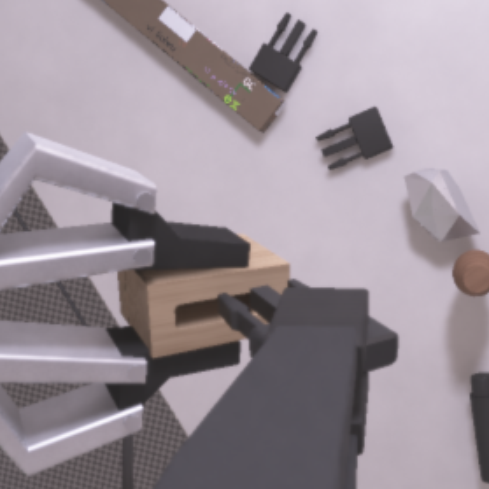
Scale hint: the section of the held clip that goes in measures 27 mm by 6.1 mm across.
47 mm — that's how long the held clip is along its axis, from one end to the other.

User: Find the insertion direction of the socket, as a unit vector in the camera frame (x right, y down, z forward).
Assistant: [-0.53, -0.25, 0.81]

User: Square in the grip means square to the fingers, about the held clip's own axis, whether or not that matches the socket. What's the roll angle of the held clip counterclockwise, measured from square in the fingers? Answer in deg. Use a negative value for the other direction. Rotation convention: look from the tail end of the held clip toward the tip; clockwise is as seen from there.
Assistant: -3

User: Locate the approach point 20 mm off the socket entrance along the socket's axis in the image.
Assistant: [250, 333]

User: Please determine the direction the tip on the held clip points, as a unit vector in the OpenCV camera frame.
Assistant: [-0.58, -0.28, 0.76]

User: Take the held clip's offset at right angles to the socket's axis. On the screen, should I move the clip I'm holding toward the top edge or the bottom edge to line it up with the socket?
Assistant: bottom

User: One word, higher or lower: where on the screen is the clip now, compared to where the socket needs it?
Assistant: higher

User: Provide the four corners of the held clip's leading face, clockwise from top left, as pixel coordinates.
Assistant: [217, 294], [295, 278], [295, 297], [218, 314]

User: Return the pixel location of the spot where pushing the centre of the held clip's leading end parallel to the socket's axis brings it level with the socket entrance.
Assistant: [247, 287]

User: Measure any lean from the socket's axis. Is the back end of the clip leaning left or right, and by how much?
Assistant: Right, 3°

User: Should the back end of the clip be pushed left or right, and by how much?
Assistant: Left, 3°

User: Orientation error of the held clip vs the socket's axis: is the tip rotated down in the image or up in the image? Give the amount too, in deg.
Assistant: up, 3 degrees

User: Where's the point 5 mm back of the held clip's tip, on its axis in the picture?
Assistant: [266, 301]

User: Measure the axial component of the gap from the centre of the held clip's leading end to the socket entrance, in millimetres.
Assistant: 7.7 mm

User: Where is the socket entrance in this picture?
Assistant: [223, 309]

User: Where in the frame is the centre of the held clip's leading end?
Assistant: [258, 295]
